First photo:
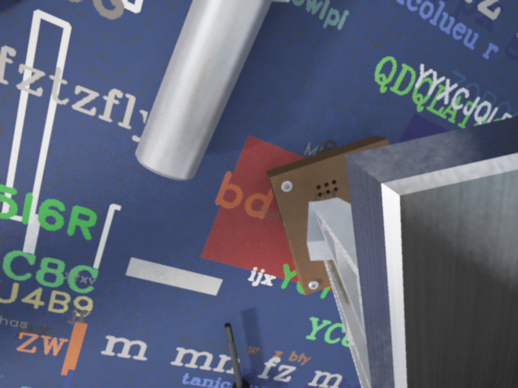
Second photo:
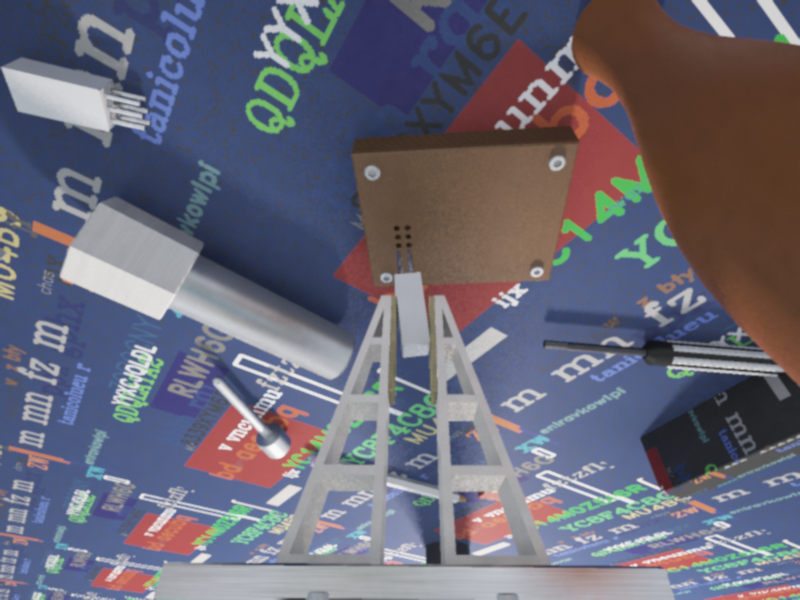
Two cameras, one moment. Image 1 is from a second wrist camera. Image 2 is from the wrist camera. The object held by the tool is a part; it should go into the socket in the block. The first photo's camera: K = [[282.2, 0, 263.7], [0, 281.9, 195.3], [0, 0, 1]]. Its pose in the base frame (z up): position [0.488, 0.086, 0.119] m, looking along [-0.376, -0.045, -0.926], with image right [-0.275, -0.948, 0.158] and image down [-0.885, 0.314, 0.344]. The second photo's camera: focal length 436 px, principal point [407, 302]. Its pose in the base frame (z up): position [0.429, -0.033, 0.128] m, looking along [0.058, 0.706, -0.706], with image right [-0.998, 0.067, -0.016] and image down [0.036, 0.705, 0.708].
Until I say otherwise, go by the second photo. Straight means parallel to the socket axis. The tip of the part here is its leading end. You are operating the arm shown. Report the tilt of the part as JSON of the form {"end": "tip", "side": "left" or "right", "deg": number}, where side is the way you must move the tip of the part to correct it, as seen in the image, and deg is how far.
{"end": "tip", "side": "right", "deg": 8.1}
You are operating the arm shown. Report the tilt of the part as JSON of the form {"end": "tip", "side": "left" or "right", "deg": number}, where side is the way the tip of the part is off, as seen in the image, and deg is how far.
{"end": "tip", "side": "left", "deg": 8.1}
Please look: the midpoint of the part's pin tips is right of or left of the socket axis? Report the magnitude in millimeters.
Right, 0.5 mm
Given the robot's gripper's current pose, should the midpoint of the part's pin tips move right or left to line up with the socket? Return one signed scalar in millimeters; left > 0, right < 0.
0.5
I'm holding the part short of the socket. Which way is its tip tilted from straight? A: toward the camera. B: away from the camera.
A
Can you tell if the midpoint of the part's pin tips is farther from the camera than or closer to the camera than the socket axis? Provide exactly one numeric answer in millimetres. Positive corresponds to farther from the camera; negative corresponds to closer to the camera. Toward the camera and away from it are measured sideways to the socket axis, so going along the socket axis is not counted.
3.3
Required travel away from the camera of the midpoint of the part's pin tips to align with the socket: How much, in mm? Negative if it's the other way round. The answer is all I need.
-3.3
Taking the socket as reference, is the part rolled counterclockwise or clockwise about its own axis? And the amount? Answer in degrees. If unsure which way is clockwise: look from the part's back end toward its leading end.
Clockwise, 3.4°
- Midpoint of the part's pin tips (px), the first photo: [325, 196]
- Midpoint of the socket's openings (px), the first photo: [327, 188]
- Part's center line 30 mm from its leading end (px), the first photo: [327, 245]
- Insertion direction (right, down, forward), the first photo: [-0.16, -0.34, 0.93]
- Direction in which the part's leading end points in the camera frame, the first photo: [0.16, -0.52, 0.84]
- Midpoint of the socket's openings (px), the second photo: [403, 237]
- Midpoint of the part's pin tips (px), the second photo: [404, 256]
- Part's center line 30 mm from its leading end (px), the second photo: [415, 343]
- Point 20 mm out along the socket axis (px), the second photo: [401, 277]
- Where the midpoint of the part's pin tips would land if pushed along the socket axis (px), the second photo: [404, 245]
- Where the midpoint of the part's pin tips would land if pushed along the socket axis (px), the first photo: [320, 191]
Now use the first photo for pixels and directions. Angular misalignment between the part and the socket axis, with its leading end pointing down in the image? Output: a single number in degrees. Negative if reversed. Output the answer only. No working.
-11.5
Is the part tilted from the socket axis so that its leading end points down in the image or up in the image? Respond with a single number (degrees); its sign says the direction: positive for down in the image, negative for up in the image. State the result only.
-11.5
